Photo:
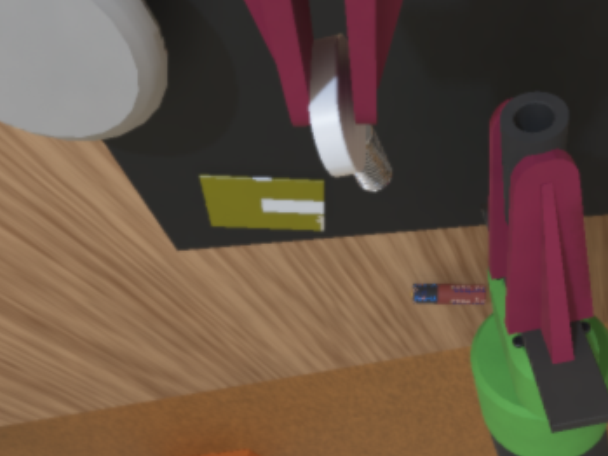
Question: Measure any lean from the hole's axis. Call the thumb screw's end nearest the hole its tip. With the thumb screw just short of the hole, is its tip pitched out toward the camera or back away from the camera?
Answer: Back away from the camera
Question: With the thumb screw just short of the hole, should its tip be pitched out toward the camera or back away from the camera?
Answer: Out toward the camera
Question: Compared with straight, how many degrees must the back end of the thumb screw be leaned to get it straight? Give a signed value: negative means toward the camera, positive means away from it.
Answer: +6.6°
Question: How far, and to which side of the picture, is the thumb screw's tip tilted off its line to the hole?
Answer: 2.9° to the right
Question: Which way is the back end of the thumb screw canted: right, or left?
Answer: It's canted left.
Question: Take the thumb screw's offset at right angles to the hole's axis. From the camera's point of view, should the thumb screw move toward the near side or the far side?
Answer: Toward the far side.
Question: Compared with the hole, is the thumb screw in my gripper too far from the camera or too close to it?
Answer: It's too close to the camera.
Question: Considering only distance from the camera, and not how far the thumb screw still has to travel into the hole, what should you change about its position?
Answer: Move it farther from the camera
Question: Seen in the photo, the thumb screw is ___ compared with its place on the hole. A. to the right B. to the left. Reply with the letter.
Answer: B
